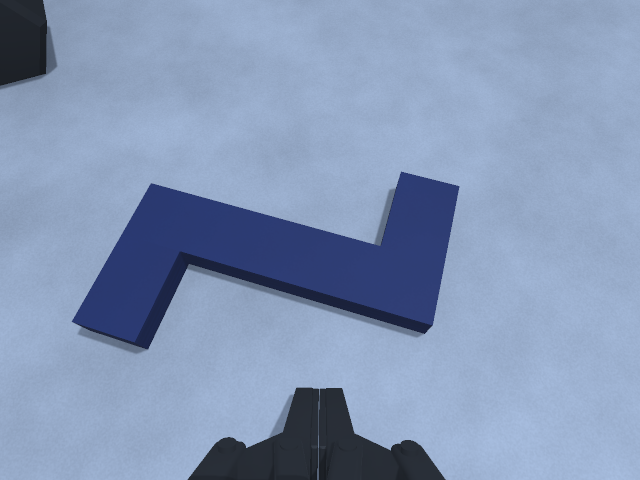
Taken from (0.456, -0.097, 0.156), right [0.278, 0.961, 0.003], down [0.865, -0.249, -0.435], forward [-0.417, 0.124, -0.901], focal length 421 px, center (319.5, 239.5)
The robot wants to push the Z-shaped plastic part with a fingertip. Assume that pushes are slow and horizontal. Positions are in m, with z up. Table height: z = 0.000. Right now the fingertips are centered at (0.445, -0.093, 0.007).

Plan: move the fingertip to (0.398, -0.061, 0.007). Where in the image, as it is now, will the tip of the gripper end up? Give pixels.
(365, 253)

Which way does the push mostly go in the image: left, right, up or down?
up

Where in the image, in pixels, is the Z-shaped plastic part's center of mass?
(282, 255)

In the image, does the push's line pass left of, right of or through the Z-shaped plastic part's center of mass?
Right of it

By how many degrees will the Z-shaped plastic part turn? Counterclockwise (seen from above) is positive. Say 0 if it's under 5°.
19

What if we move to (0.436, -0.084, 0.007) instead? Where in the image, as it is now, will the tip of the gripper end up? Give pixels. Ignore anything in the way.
(336, 368)

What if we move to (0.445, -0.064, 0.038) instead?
(421, 361)

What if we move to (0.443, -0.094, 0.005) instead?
(314, 398)

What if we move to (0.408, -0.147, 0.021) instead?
(127, 331)
